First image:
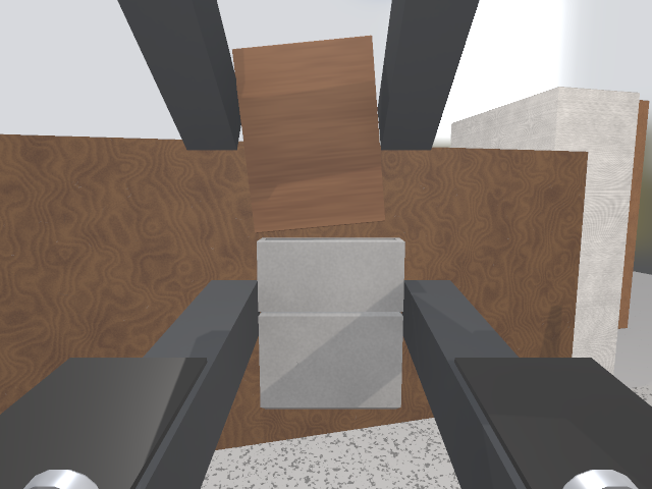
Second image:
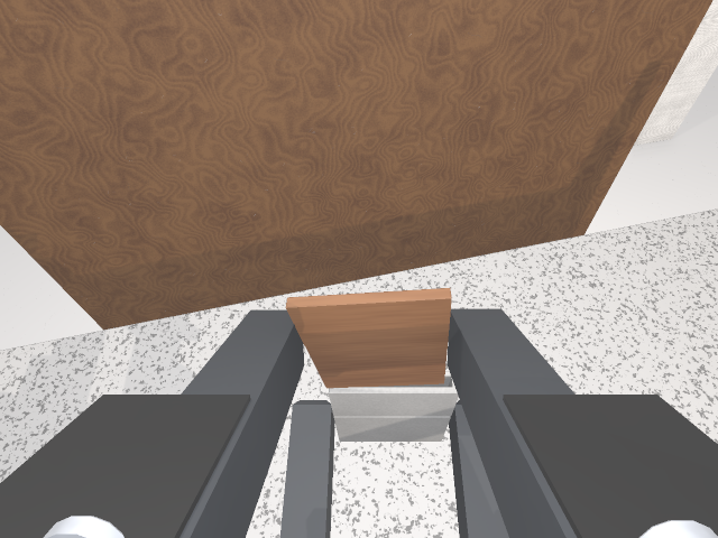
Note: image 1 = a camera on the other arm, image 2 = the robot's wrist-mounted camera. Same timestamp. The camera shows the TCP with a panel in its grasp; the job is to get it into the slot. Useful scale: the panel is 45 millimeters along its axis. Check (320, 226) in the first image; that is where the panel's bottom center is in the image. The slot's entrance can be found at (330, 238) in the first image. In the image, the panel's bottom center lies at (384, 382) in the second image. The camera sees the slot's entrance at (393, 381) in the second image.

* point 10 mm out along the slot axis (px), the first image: (330, 201)
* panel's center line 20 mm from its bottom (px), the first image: (312, 149)
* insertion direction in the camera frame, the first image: [0.00, 0.99, 0.12]
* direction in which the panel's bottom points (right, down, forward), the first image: [0.09, 0.98, 0.16]
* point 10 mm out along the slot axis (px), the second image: (394, 366)
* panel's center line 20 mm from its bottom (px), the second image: (378, 351)
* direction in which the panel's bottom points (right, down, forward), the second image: [0.12, 0.60, 0.79]
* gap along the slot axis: 0.34 cm
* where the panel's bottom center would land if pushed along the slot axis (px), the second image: (384, 386)
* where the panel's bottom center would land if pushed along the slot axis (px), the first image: (320, 239)
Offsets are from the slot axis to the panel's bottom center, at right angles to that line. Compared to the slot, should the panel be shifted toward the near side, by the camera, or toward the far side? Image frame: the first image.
Toward the far side, 1.6 mm.
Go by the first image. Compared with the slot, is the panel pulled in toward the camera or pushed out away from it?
Pulled in
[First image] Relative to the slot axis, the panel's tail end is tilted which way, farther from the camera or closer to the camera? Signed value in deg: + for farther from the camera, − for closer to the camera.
-2
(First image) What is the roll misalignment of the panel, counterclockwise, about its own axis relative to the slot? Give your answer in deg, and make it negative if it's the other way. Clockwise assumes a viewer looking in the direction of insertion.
0
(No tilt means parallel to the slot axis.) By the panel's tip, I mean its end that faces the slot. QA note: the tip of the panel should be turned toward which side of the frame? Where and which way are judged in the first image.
Left
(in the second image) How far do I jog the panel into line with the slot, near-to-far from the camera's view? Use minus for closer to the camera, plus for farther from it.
+1.9 mm
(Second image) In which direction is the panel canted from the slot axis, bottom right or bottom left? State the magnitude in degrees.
5° right
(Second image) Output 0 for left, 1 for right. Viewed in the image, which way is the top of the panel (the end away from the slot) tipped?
0
